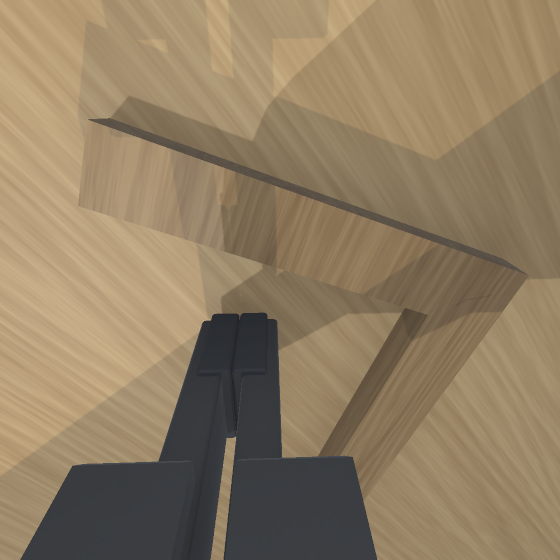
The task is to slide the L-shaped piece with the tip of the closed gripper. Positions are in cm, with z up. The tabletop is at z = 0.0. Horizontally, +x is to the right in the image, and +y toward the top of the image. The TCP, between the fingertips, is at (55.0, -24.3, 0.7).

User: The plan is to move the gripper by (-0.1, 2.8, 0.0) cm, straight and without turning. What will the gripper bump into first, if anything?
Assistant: The L-shaped piece
